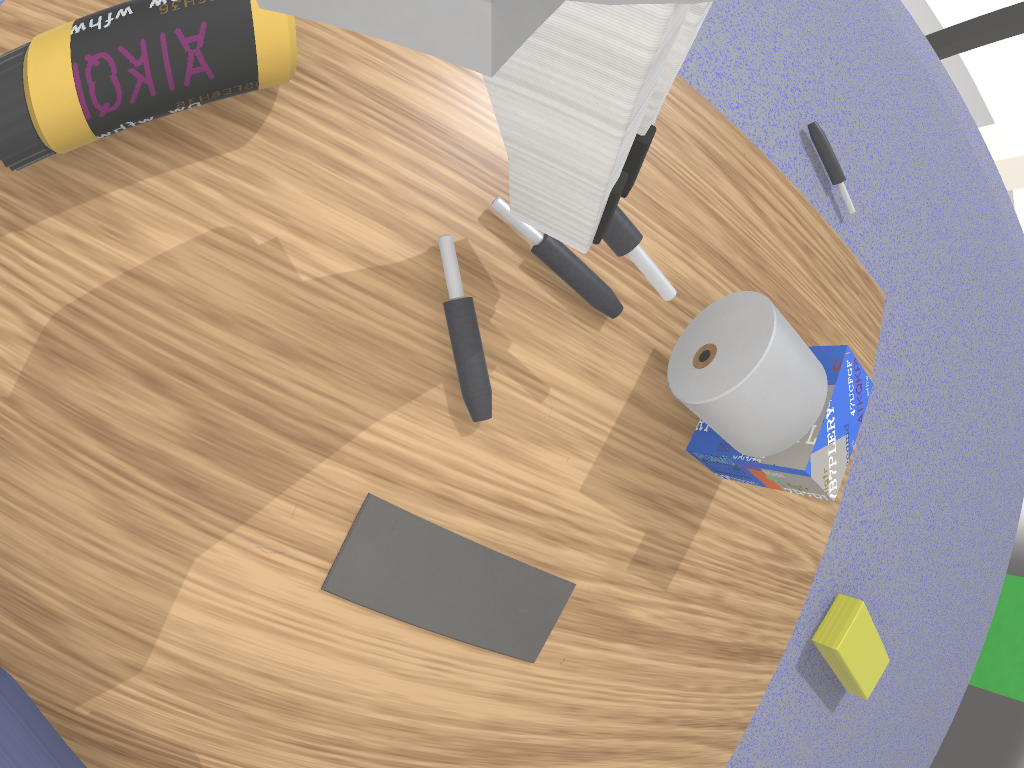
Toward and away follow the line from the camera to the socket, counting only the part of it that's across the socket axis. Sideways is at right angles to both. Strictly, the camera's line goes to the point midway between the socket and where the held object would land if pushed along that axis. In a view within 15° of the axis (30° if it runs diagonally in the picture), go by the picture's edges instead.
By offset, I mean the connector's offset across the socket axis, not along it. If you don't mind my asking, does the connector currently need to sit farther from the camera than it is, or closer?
farther

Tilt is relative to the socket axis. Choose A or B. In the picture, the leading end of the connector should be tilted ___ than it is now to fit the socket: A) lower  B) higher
B

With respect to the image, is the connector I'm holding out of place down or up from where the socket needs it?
up

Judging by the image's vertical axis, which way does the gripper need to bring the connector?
Down

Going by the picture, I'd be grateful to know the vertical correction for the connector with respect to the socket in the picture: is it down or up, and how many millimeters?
Down, 5.4 mm
